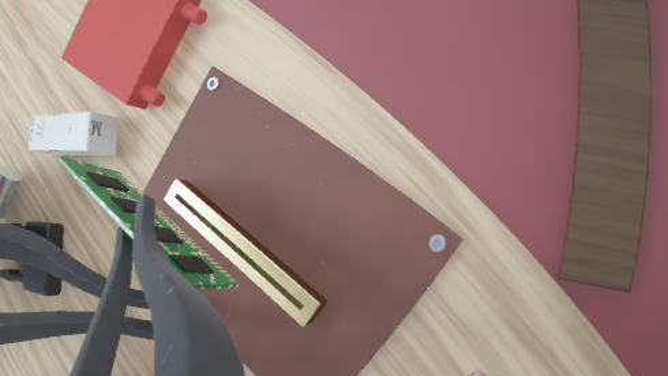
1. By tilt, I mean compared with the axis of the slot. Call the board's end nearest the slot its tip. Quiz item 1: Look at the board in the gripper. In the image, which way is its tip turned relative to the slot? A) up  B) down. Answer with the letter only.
B
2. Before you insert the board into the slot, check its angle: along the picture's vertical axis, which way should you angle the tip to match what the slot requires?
Up
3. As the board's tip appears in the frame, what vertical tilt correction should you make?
Tip tilted up
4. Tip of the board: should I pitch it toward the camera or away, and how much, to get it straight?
Toward, 3°
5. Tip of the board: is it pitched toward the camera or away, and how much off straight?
Away, 3°
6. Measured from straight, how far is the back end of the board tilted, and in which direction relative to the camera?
3°, toward the camera
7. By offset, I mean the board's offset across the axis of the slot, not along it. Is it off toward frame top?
Yes
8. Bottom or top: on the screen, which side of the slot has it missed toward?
top
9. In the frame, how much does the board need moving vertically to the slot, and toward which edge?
8.0 mm, toward the bottom edge
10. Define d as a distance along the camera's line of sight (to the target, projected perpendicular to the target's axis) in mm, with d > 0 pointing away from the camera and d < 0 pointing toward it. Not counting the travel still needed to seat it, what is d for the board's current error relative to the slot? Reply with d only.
13.8
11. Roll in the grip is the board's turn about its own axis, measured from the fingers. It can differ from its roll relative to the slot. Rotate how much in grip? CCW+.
-10°
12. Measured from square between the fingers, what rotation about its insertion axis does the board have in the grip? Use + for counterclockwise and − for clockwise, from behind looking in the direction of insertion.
10°
